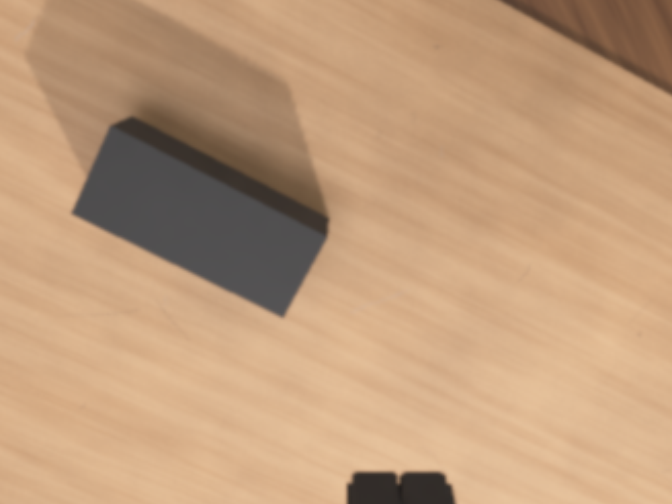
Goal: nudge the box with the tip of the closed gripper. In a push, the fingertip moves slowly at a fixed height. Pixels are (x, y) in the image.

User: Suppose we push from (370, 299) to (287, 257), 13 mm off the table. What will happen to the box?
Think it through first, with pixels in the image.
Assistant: In the image, it goes mostly left.
The center of mass is at (207, 216).
The push's line passes through the center of mass.
Pushing left, through the center of mass, slides it with almost no turn.
Answer: It slides along with almost no turn.
